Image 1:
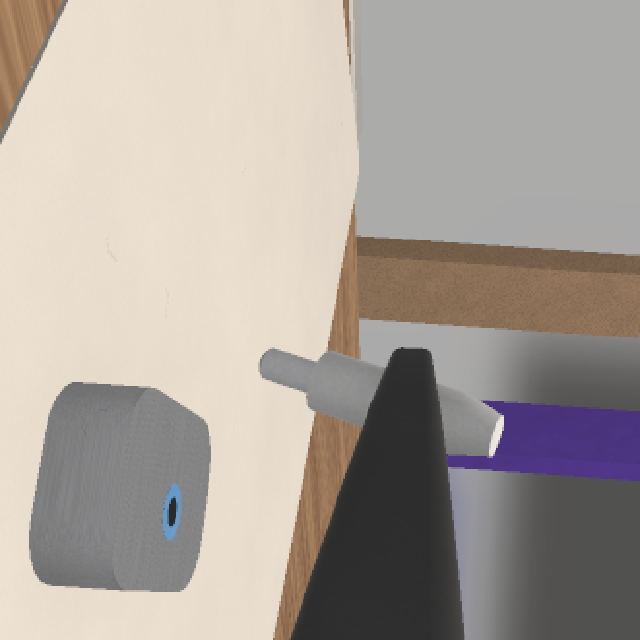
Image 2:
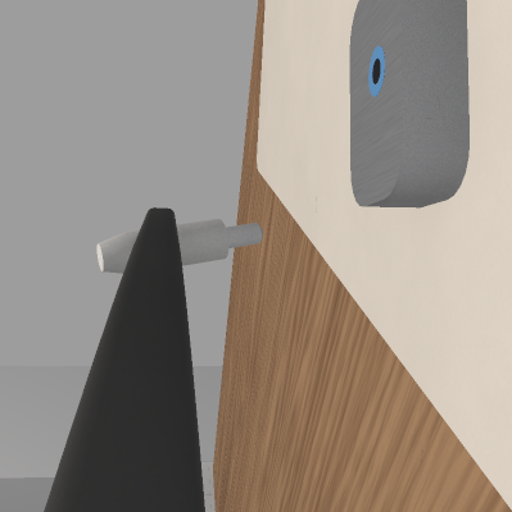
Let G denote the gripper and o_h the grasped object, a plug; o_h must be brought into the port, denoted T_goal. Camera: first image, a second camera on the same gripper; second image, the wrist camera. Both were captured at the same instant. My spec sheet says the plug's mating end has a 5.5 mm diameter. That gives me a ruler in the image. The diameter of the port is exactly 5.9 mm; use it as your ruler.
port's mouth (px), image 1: (172, 511)
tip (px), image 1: (264, 362)
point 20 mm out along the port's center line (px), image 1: (271, 518)
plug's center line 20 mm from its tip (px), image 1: (371, 396)
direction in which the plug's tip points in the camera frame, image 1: [-0.93, -0.28, 0.23]
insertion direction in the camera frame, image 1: [-1.00, -0.07, 0.01]
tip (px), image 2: (259, 232)
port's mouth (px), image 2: (376, 71)
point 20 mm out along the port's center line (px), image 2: (290, 68)
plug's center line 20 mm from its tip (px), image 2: (187, 243)
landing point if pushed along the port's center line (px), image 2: (348, 234)
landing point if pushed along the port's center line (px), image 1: (126, 352)
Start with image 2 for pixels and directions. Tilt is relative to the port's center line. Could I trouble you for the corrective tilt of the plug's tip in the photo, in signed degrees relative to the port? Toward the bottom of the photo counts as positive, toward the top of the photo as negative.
+6.9°
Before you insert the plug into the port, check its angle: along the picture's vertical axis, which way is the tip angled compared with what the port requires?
Up
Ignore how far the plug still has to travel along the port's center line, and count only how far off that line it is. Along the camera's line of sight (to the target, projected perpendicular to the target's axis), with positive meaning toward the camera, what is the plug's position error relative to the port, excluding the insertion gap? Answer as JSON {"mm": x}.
{"mm": -16.2}
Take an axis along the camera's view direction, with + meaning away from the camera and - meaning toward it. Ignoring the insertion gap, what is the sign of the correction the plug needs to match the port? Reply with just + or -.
-
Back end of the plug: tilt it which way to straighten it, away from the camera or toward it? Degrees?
Away from the camera, 17.1°
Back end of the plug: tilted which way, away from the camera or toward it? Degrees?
Toward the camera, 17.1°
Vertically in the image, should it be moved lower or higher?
Higher
